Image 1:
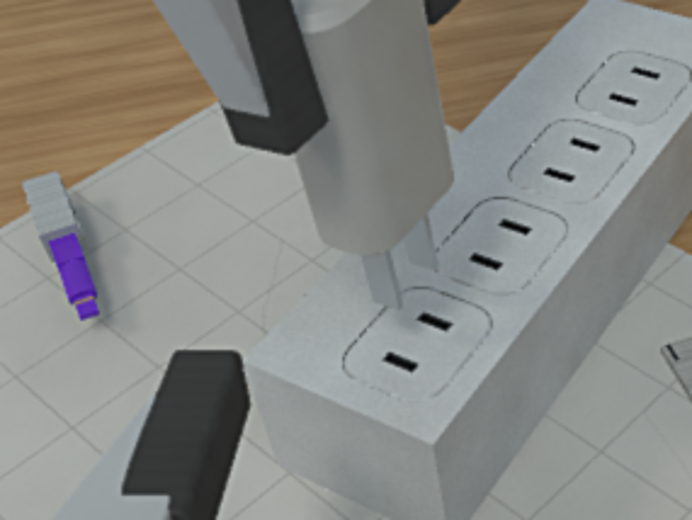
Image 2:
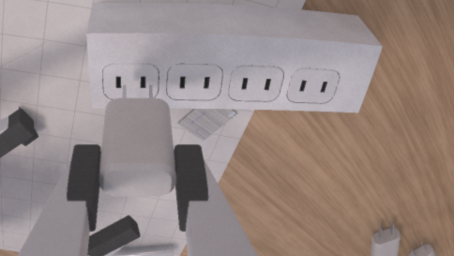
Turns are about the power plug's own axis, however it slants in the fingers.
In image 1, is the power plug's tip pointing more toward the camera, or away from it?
Away
